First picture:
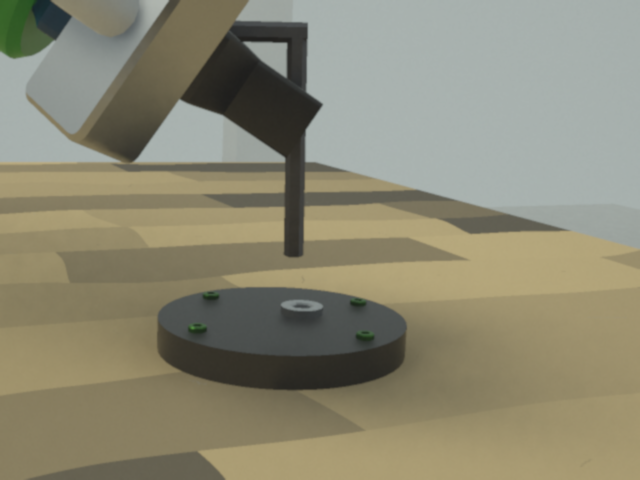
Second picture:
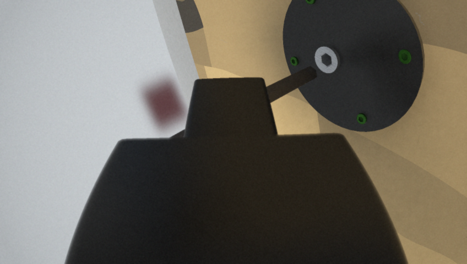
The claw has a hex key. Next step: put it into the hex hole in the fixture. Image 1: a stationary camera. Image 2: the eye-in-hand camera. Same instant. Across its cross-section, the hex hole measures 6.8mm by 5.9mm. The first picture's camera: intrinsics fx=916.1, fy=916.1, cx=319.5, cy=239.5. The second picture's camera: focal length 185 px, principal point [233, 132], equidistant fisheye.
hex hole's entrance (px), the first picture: [301, 305]
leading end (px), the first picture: [293, 256]
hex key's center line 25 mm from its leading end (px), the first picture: [294, 178]
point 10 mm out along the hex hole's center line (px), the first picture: [303, 275]
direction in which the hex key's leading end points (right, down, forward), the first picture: [-0.02, 0.98, 0.18]
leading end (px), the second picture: [311, 72]
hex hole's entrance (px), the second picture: [325, 60]
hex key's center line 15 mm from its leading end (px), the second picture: [289, 84]
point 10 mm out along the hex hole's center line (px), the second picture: [314, 64]
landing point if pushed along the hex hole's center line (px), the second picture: [330, 64]
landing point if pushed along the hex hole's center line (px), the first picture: [291, 304]
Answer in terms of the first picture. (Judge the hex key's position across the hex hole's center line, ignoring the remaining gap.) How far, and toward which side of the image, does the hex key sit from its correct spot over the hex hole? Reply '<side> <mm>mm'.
left 3.4mm
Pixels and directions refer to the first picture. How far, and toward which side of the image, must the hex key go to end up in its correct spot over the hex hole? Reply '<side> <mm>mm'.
right 3.4mm
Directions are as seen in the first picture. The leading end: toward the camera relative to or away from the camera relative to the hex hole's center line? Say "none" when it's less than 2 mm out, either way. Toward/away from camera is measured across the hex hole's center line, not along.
none
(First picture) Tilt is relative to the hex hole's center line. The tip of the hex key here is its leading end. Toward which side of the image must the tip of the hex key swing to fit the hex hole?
Left
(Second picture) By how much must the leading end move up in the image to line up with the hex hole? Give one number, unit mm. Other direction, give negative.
2.9
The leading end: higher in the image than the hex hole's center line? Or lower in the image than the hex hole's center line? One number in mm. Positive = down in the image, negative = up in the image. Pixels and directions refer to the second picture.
2.9
